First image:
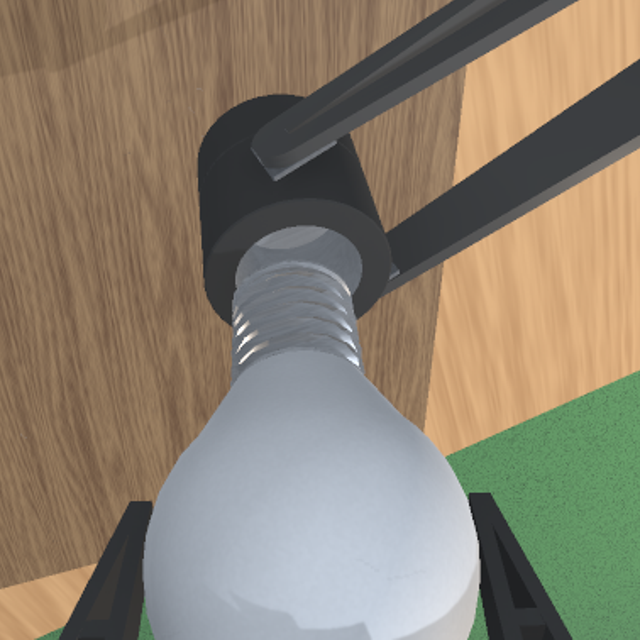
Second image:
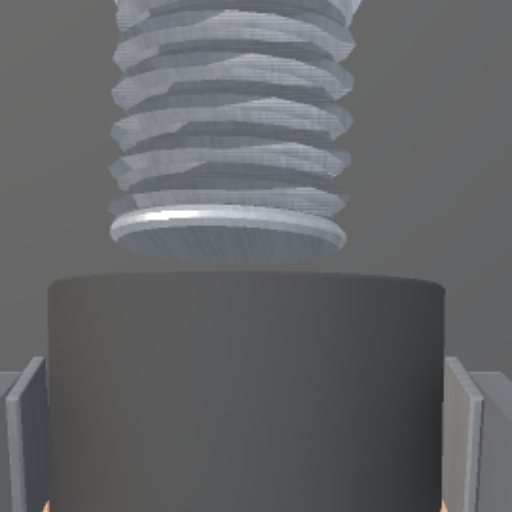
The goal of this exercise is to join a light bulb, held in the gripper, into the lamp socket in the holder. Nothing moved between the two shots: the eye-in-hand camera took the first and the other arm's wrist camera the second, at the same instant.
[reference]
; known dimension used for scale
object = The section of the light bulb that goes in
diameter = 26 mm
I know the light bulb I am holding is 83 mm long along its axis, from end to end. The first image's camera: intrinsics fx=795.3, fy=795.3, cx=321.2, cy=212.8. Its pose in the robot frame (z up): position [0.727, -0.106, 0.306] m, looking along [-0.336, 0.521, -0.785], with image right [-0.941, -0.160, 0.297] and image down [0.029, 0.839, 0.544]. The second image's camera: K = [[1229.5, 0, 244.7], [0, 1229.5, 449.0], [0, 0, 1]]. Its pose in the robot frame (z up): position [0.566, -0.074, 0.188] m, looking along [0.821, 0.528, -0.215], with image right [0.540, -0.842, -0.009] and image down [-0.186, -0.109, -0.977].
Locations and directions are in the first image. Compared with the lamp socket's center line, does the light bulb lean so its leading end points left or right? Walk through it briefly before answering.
Leading end at (292, 301)
50 mm back along its center line: (308, 514)
If it were straight, that would be at (330, 511)
The difference has a component of 22.3 px left
At about 6.14 px/mm, that's 22.3 / 6.14 = 3.6 mm
Its tail end leans asin(3.6 / 50) = 4° that way, so its leading end points right
Answer: right

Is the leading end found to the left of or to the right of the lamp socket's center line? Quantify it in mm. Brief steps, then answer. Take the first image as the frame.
Leading end at (292, 301), lamp socket at (299, 276)
Gap along the axis ≈ 4.4 mm
Pushed straight in, it lands at (289, 288)
Its miss has a component of 11.9 px left
Scale that way ≈ 4.63 px/mm
Offset = 11.9 / 4.63 = 2.6 mm
Answer: left, 2.6 mm

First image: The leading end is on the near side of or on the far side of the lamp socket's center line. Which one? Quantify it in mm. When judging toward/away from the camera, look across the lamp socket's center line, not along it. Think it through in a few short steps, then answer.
The first image: leading end at (292, 301), lamp socket at (299, 276)
The second image: leading end at (227, 246), lamp socket at (246, 286)
Let g be the gap along the axis, d the offset away from the first image's camera, and s the offset to the right in the first image
s ≈ -2.6 mm
In the first image it looks 5.0 mm out along the axis: 0.67 g + 0.74 d + 0.01 s = 5.0
In the second image it looks 4.2 mm out along the axis: 1.0 g - 0.02 d + 0.06 s = 4.2
Solving: g = 4.4 mm, d = 2.8 mm
Answer: far side, 2.8 mm
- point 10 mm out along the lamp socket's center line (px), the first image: (306, 308)
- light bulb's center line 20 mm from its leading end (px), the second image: (233, 59)
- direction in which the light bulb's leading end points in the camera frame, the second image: [-0.03, 1.00, 0.00]
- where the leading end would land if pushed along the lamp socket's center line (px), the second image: (227, 288)

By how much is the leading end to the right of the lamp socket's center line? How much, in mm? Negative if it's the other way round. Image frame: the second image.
-2.0

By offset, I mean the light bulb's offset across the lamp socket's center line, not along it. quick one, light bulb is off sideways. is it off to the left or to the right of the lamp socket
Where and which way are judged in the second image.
to the left

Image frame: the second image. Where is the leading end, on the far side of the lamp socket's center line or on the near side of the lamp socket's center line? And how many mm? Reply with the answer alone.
far side, 3.2 mm
